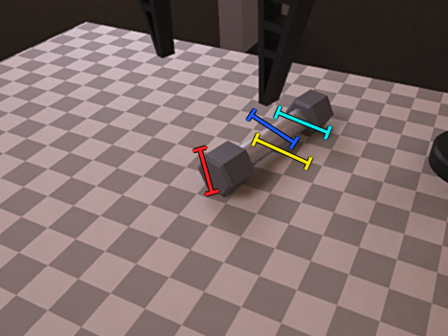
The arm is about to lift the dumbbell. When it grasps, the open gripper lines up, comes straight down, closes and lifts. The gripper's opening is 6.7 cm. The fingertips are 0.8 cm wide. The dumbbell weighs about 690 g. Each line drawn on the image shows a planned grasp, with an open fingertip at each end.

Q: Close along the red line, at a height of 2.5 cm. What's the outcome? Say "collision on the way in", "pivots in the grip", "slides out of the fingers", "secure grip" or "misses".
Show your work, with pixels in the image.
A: Open fingertips: (199, 149) and (211, 192)
Way in: clear.
The fingers overlap it by 1.5 cm from their tips.
They meet a corner or a slope.
That's too steep for friction to hold.
Answer: slides out of the fingers
